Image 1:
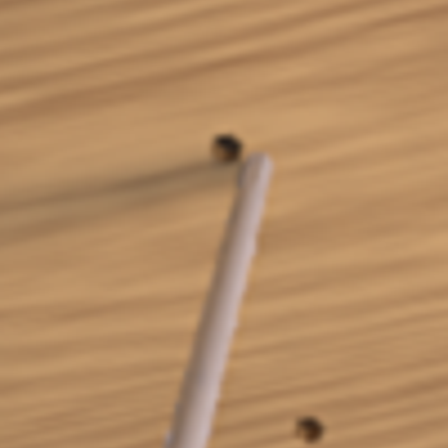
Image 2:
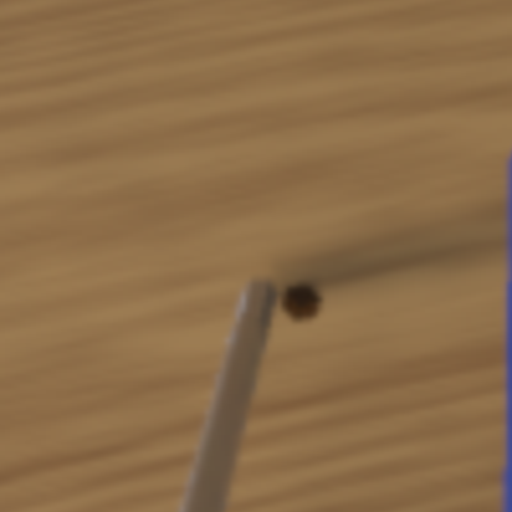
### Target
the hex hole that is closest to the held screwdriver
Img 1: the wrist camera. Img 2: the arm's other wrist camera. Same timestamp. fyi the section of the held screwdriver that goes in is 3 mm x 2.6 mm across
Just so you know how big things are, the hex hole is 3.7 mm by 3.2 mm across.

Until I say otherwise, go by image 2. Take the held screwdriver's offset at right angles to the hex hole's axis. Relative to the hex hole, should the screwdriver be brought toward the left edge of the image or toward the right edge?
It should be brought toward the right edge.
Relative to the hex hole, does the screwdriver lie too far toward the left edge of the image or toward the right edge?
It lies too far toward the left edge.
